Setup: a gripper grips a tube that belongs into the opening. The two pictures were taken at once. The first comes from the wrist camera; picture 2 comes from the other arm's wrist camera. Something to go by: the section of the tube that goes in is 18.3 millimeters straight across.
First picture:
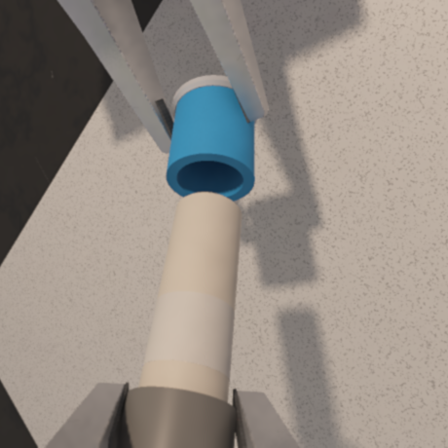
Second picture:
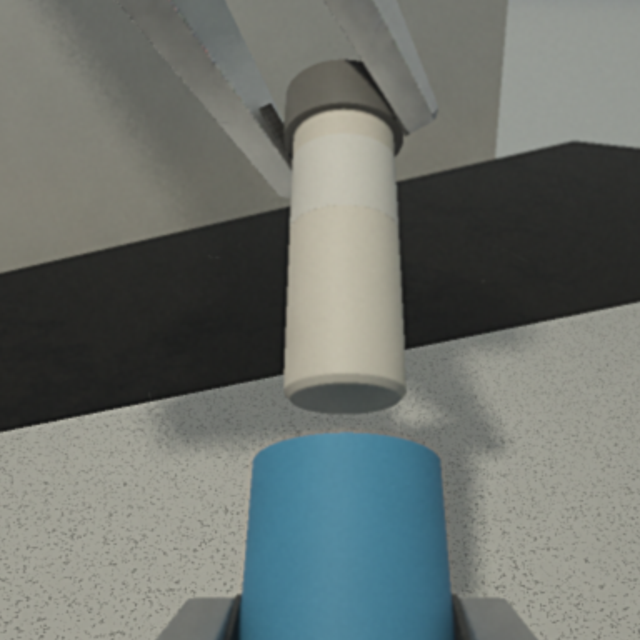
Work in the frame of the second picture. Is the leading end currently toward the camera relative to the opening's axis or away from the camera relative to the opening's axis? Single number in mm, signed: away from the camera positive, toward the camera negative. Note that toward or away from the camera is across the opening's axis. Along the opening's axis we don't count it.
+0.4
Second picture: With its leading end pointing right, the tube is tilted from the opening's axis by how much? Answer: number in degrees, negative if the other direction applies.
0
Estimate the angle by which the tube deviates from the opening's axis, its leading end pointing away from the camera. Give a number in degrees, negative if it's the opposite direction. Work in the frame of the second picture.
+6
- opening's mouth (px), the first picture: (210, 180)
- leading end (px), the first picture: (209, 210)
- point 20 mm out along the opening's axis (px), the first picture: (205, 243)
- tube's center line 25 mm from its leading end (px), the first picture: (197, 296)
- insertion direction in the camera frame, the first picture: [0.08, -0.79, 0.61]
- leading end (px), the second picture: (345, 399)
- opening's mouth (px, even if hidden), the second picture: (346, 466)
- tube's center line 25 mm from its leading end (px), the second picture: (344, 250)
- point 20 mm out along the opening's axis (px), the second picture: (346, 336)
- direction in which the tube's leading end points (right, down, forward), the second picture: [0.01, 0.85, -0.52]
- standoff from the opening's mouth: 9.8 mm
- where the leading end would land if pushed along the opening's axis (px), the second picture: (345, 467)
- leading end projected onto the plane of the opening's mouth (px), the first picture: (211, 181)
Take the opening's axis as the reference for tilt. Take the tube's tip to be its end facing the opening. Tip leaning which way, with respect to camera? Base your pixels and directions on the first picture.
Away from the camera.
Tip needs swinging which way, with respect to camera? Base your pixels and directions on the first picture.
Toward the camera.
